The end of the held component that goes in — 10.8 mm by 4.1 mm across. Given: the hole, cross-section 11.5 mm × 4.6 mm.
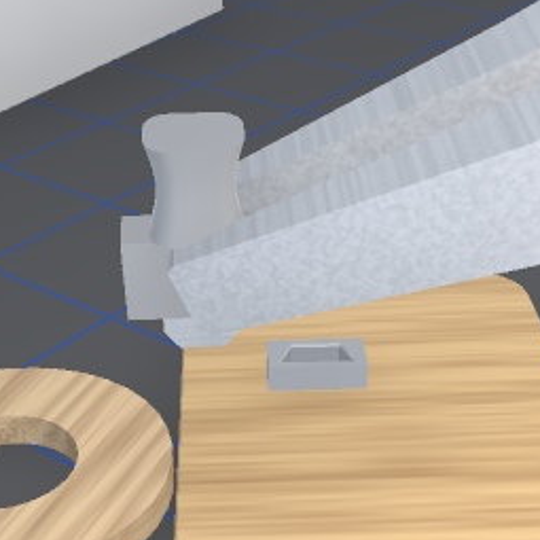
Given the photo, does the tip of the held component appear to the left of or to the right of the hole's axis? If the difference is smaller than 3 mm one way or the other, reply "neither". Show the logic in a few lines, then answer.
Tip at (203, 341), hole at (316, 352)
Gap along the axis ≈ 8.4 mm
Pushed straight in, it lands at (205, 389)
Its miss has a component of 111.2 px to the left
Scale that way ≈ 6.52 px/mm
Offset = 111.2 / 6.52 = 17.1 mm
Final answer: Left
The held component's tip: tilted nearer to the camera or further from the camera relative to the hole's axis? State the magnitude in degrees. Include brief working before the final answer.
Tip at (203, 341)
30 mm back along its center line: (194, 155)
If it were straight, that would be at (193, 142)
The difference has a component of 11.6 px nearer to the camera
At about 2.97 px/mm, that's 11.6 / 2.97 = 3.9 mm
Its upper end leans asin(3.9 / 30) = 7° that way, so its tip points further from the camera
Final answer: Further, 7 degrees
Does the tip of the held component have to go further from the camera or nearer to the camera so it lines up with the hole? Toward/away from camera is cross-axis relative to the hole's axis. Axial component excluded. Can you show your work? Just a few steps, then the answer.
Tip at (203, 341), hole at (316, 352)
Gap along the axis ≈ 8.4 mm
Pushed straight in, it lands at (205, 389)
Its miss has a component of 35.5 px nearer to the camera
Scale that way ≈ 3.51 px/mm
Offset = 35.5 / 3.51 = 10.1 mm
Final answer: Further
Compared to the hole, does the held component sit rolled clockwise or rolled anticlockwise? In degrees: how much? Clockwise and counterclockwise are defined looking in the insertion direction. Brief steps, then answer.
Across its tip, its midline runs from (181, 342) to (224, 340)
Matched to the hole, that would run from (181, 342) to (224, 341)
So it's rolled about 2° anticlockwise
Final answer: Anticlockwise, 2 degrees
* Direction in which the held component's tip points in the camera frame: [0.01, 0.72, 0.69]
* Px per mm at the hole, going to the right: 6.4
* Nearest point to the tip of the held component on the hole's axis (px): (317, 305)
